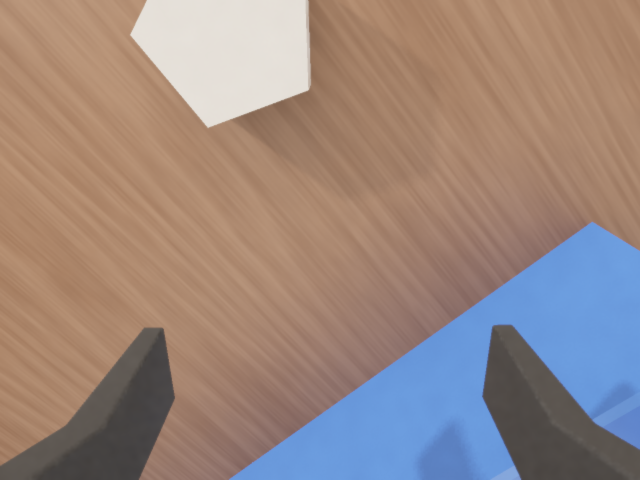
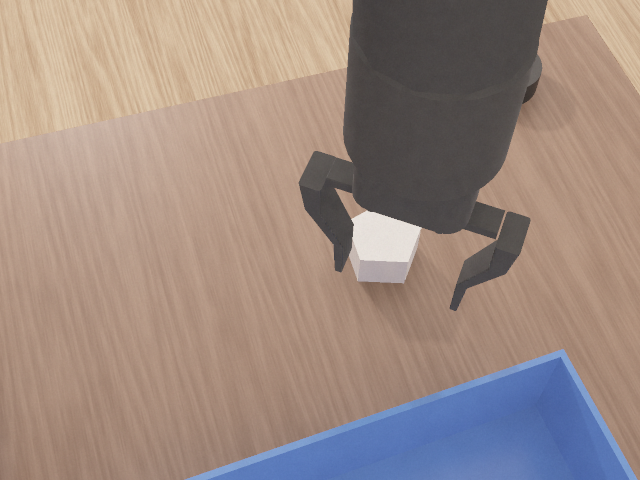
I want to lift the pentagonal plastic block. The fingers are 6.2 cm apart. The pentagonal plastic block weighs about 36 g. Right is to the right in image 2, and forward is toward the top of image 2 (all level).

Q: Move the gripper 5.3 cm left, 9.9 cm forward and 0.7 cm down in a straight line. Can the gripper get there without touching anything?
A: Yes
